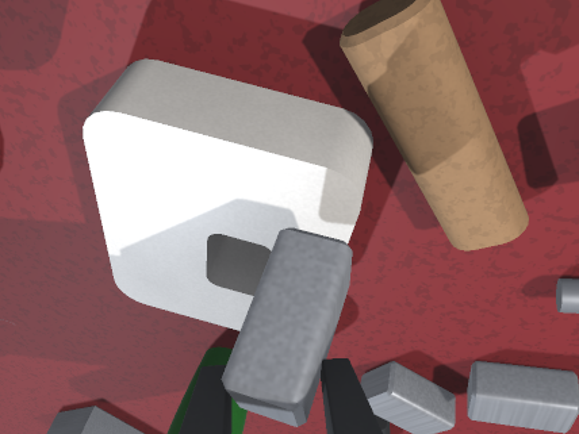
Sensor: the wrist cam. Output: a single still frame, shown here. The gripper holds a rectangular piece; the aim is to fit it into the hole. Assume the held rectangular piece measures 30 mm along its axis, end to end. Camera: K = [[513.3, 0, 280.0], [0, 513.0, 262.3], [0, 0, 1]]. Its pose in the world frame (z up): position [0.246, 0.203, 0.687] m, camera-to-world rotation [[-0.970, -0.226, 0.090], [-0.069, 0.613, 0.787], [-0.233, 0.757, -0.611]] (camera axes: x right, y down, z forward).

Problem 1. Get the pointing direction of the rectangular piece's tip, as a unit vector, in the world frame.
[-0.09, -0.24, -0.97]

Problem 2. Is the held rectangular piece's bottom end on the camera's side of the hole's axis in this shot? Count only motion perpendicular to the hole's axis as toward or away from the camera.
Yes

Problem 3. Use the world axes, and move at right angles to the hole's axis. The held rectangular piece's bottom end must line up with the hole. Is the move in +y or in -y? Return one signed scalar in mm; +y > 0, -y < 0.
24

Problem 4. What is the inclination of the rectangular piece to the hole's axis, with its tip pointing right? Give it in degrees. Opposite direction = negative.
3

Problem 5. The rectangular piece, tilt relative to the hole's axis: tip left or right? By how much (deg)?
3° right

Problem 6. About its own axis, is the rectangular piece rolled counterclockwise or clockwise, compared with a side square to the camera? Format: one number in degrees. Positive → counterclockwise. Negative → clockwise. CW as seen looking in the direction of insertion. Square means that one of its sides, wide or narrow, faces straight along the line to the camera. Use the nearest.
10

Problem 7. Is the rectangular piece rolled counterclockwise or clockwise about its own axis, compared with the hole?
Counterclockwise

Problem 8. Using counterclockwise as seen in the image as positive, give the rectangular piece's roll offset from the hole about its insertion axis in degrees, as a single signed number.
9

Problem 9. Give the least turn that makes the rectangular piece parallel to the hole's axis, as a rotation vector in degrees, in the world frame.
[14, -5, 0]

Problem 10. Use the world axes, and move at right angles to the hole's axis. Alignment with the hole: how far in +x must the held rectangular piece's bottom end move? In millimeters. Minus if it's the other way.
18

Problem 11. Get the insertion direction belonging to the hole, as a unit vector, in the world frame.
[0.00, 0.00, -1.00]

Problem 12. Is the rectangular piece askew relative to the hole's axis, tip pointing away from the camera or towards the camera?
Towards
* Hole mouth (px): [238, 267]
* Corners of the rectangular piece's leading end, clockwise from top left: [287, 226], [347, 241], [345, 280], [292, 265]
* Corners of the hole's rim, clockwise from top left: [207, 230], [276, 249], [265, 299], [205, 282]
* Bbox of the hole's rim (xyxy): [205, 230, 276, 299]
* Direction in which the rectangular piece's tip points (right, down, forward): [0.33, -0.86, 0.39]
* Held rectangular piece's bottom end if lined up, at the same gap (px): [225, 302]
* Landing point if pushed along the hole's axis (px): [327, 215]
